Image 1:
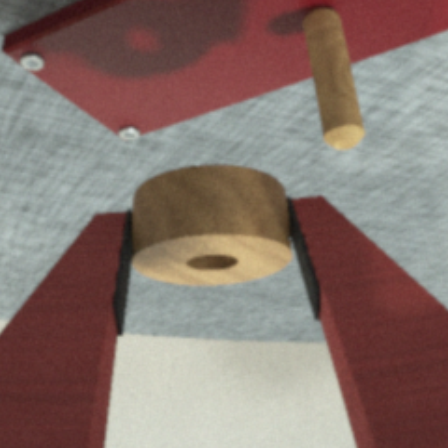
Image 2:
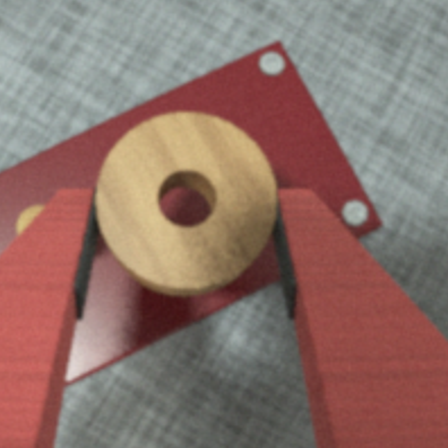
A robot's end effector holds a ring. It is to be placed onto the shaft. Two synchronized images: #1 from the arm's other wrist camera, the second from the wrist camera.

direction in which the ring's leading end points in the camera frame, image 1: [-0.04, -0.81, 0.58]
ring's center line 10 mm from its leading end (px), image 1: (211,246)
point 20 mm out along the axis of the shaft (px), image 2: (16,204)
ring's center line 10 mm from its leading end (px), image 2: (186,202)
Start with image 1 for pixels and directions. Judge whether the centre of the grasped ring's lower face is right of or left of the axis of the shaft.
left
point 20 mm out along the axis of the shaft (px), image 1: (362,237)
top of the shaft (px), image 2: (36,225)
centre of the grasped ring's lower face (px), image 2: (184,213)
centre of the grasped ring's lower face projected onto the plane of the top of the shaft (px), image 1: (206,156)
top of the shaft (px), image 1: (345,144)
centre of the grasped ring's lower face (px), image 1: (209,197)
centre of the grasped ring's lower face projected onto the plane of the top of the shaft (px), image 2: (183,222)
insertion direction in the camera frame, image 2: [-0.01, 0.18, 0.98]
